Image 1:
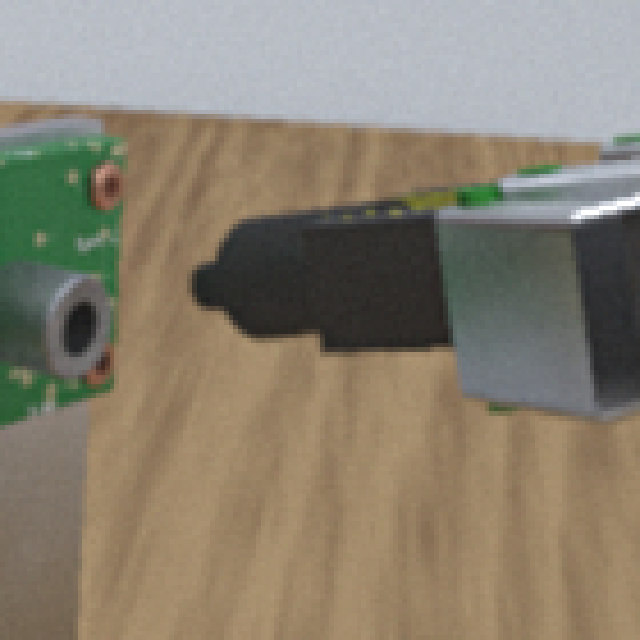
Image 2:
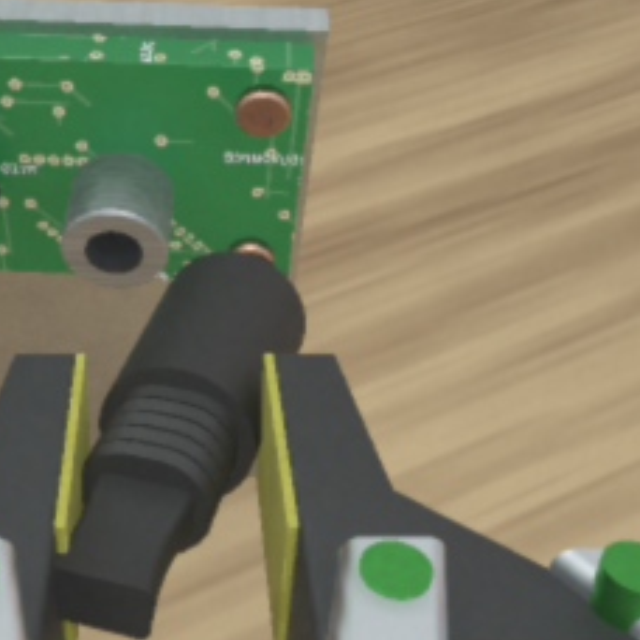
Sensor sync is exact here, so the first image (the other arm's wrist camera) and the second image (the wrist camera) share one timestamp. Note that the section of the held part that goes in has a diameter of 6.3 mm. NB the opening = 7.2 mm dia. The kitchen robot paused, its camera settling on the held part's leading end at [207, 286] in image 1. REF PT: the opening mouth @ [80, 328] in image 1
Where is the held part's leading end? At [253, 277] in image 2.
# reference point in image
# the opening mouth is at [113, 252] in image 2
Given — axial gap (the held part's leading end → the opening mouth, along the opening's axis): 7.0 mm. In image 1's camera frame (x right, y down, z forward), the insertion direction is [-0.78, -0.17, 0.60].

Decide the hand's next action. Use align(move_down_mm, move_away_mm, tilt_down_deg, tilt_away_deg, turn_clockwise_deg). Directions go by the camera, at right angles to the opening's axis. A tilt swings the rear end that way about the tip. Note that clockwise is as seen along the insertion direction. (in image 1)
align(8.9, -14.7, 13, 18, 0)
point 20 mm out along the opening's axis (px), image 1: [213, 363]
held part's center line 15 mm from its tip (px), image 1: [287, 275]
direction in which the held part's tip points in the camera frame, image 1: [-0.60, 0.12, 0.79]
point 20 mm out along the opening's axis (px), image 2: [95, 379]
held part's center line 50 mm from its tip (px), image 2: [113, 566]
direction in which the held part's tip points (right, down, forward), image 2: [0.27, -0.48, 0.83]
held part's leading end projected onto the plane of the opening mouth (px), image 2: [254, 235]
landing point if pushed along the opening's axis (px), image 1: [162, 276]

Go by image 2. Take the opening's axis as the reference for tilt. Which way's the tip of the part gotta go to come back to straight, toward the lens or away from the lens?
Toward

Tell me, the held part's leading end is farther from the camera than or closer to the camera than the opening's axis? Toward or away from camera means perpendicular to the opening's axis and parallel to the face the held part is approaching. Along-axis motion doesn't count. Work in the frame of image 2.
closer

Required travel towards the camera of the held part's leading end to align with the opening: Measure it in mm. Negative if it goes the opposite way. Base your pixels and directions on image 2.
-4.7
